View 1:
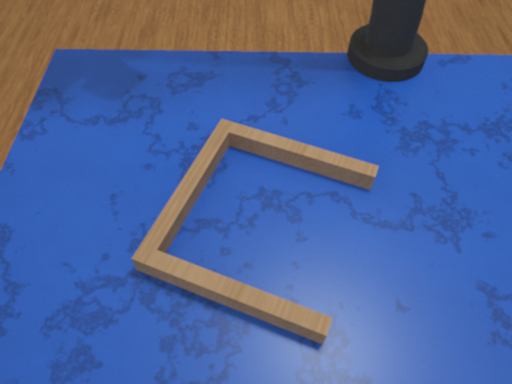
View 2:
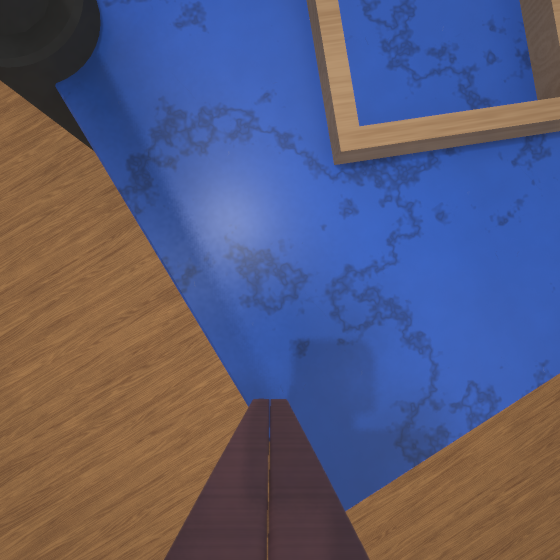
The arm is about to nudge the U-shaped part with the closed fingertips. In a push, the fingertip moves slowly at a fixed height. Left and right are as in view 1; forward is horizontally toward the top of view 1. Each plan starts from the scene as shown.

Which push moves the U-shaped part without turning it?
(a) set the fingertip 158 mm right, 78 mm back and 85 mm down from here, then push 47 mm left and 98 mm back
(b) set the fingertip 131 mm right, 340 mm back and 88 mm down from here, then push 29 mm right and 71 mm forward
(a)

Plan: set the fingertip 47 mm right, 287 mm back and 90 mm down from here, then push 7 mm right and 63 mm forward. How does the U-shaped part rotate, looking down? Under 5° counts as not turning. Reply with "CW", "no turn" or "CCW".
CW

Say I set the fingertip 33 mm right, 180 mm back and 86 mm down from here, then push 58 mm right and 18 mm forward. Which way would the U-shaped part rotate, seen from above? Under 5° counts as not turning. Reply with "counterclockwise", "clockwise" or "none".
clockwise

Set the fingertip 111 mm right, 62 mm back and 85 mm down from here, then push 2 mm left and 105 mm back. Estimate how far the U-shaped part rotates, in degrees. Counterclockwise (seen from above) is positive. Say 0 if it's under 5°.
0

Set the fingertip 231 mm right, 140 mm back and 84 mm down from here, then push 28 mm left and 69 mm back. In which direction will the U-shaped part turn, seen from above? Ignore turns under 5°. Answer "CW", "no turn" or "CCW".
CW

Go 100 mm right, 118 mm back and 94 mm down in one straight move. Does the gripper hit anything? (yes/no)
yes

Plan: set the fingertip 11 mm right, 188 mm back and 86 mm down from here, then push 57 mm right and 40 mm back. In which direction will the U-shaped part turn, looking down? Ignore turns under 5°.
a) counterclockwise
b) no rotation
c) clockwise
a

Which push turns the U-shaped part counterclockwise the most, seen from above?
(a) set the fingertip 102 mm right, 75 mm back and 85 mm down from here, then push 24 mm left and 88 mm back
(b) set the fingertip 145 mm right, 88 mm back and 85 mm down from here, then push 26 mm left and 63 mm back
(a)

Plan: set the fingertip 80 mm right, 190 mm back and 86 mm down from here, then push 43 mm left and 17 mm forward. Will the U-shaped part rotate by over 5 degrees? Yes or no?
No

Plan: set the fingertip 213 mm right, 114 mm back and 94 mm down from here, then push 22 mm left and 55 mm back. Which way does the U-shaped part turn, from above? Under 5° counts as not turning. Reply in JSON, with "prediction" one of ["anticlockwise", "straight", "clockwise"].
{"prediction": "clockwise"}

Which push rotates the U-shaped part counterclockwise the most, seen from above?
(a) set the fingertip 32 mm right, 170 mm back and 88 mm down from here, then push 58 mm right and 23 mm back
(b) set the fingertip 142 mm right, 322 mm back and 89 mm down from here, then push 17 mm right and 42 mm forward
(b)
